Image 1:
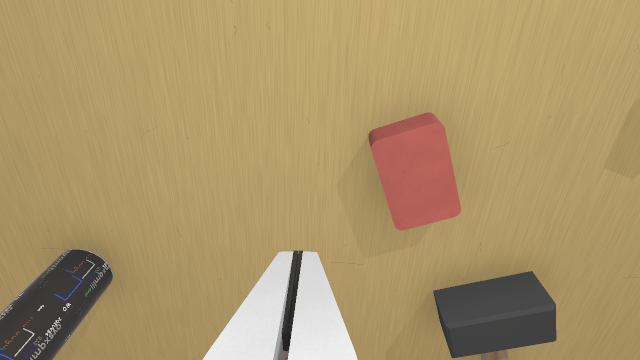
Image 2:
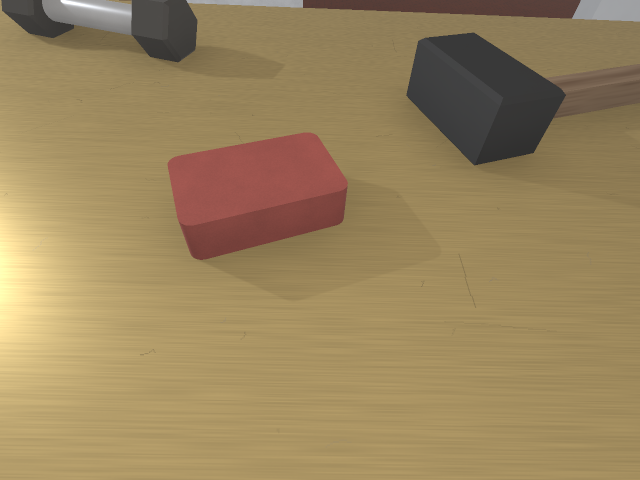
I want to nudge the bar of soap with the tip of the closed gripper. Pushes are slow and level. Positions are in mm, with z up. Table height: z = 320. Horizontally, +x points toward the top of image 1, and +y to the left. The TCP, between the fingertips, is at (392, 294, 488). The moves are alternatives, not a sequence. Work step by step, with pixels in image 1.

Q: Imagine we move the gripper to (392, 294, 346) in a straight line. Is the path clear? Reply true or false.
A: Path of the gripper's tip: (298, 258) to (314, 128)
Height above the table: 168 mm to 26 mm
Nothing is in the way.
Answer: true

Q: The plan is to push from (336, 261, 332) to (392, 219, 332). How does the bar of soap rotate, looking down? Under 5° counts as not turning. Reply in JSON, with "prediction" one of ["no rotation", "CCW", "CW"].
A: Center of mass: (414, 173)
Path: (356, 188) to (415, 122)
Looking along the push, its line passes 29 mm left of the center of mass.
Pushing on the left turns it clockwise.
Answer: {"prediction": "CW"}

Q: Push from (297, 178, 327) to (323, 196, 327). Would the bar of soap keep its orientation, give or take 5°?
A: Center of mass: (414, 173)
Path: (448, 225) to (431, 199)
The line of the push goes through the center of mass.
That leaves almost no lever to turn it.
Answer: Yes.

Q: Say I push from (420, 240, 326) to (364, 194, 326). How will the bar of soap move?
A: Center of mass: (414, 173)
Path: (390, 82) to (441, 154)
Looking along the push, its line passes 25 mm left of the center of mass.
Pushing on the left turns it clockwise.
Answer: It slides, and turns clockwise by about 30° (seen from above).

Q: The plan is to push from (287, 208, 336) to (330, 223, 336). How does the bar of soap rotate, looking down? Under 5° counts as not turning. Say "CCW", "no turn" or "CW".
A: Center of mass: (414, 173)
Path: (414, 240) to (402, 197)
Looking along the push, its line passes 15 mm left of the center of mass.
Pushing on the left turns it clockwise.
Answer: CW
